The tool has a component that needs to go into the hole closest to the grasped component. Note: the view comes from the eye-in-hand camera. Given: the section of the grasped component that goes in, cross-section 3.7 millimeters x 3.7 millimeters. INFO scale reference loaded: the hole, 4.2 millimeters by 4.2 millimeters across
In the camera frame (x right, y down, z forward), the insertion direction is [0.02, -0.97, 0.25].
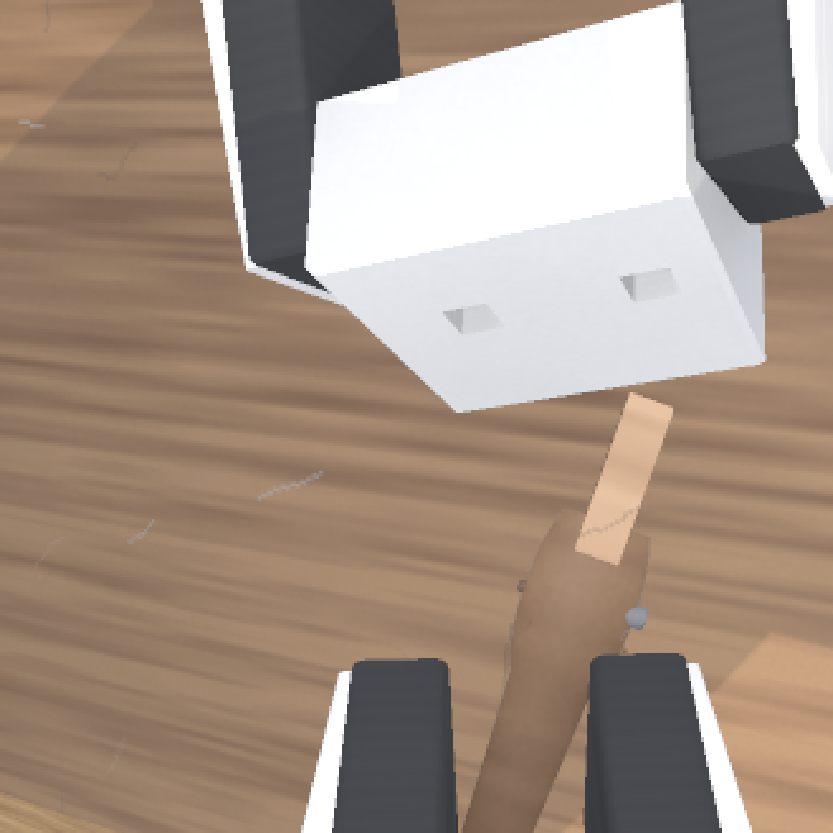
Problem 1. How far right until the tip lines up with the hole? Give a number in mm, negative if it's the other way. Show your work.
Tip at (650, 402), hole at (651, 285)
Gap along the axis ≈ 11.1 mm
Pushed straight in, it lands at (649, 278)
Its miss has a component of 1.2 px left
Scale that way ≈ 12.12 px/mm
Offset = 1.2 / 12.12 = 0.1 mm
So: 0.1
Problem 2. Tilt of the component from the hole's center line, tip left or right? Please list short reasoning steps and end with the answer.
Tip at (650, 402)
30 mm back along its center line: (526, 749)
If it were straight, that would be at (652, 774)
The difference has a component of 132.2 px left
At about 12.75 px/mm, that's 132.2 / 12.75 = 10.4 mm
Its back end leans asin(10.4 / 30) = 20° that way, so its tip points right
So: right
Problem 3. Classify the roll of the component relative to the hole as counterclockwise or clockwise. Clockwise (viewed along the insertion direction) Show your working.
Across its tip, its midline runs from (628, 394) to (672, 410)
Matched to the hole, that would run from (630, 396) to (671, 408)
So it's rolled about 25° clockwise
So: clockwise
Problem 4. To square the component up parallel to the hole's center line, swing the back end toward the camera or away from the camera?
toward
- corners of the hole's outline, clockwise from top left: (619, 277), (668, 267), (682, 293), (634, 302)
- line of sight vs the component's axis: 83 degrees
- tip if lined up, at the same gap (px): (651, 408)
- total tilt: 27 degrees
